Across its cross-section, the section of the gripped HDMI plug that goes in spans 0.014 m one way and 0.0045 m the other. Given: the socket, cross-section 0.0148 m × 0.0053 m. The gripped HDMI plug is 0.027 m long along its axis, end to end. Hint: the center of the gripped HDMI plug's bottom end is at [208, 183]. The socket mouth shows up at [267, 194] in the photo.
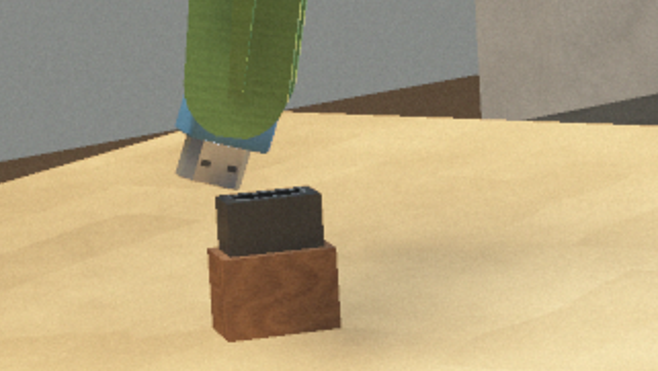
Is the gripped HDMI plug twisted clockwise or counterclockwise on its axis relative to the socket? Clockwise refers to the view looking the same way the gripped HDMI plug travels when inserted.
Counterclockwise

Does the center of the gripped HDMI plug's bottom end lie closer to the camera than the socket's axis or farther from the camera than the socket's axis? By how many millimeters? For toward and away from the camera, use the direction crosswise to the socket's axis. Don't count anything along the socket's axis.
Unclear from this view: somewhere between 1.0 mm farther and 12.0 mm farther. A closer look or another angle would help.

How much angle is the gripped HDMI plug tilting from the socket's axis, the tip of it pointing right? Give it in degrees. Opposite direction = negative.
-20

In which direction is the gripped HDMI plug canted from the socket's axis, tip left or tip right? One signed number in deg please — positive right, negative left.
-20
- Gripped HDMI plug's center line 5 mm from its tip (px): [215, 160]
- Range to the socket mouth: 60.2 cm
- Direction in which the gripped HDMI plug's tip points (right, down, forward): [-0.28, 0.96, 0.06]
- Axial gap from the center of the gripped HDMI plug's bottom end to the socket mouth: 2.3 mm
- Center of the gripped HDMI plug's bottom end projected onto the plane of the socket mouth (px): [209, 194]
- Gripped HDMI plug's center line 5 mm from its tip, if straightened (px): [207, 159]
